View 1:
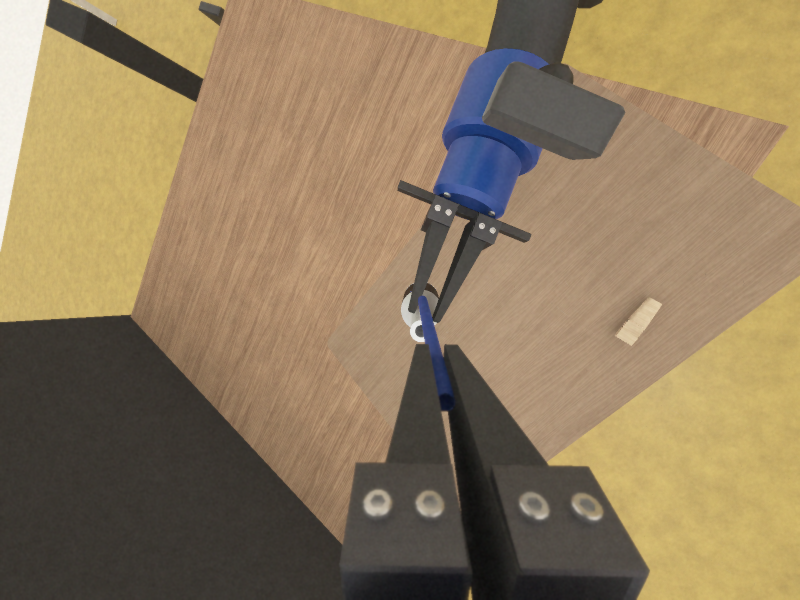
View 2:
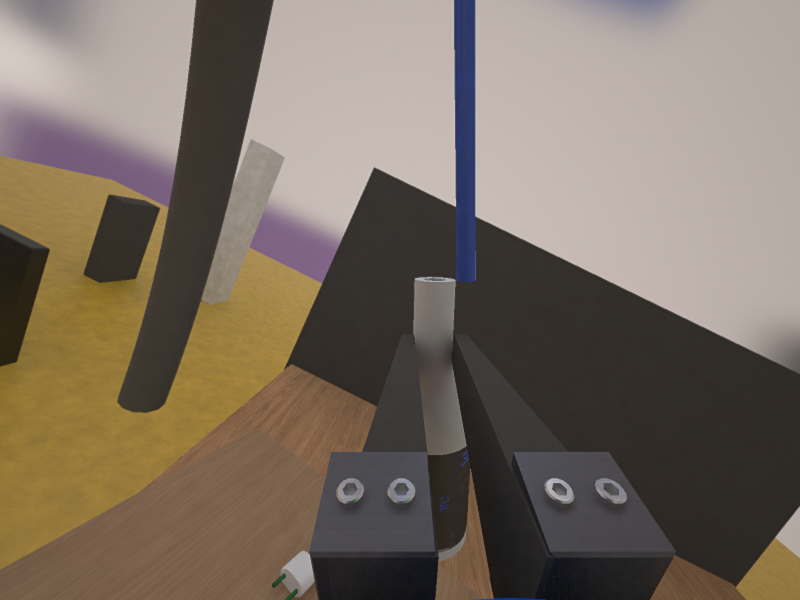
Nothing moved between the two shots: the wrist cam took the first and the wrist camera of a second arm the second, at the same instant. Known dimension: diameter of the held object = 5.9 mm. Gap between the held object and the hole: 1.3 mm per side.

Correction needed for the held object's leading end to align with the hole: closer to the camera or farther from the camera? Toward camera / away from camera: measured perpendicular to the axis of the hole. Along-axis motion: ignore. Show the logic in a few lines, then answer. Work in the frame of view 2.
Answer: View 2: leading end at [466, 280], hole at [435, 279]
View 1: leading end at [422, 300], hole at [421, 331]
Let g be the gap along the axis, d the offset away from view 2's camera, and s the offset to the right in view 2
s ≈ 10.5 mm
In view 2 it looks -0.1 mm out along the axis: 0.99 g + 0.12 d = -0.1
In view 1 it looks -19.8 mm out along the axis: 0.3 g + 0.81 d - 0.5 s = -19.8
Solving: g = 2.2 mm, d = -18.8 mm
Answer: farther
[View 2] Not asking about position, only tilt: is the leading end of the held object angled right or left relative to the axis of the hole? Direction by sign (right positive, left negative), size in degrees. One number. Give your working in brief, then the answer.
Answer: Leading end at [466, 280]
50 mm back along its center line: [465, 109]
If it were straight, that would be at [474, 108]
The difference has a component of 9.8 px left
At about 3.52 px/mm, that's 9.8 / 3.52 = 2.8 mm
Its tail end leans asin(2.8 / 50) = 3° that way, so its leading end points right
Answer: 3
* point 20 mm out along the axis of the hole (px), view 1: [421, 341]
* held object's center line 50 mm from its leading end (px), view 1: [427, 324]
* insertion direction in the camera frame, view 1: [0.06, -0.20, 0.98]
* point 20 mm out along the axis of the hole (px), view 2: [437, 224]
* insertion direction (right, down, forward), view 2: [-0.02, 0.99, 0.16]
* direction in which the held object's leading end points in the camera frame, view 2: [0.04, 0.99, 0.15]
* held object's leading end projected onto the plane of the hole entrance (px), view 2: [465, 287]
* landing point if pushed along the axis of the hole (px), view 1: [422, 299]
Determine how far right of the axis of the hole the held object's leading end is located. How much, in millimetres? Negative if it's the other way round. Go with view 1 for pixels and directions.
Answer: 0.4
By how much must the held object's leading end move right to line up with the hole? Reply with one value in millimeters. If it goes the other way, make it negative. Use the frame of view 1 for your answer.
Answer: -0.4
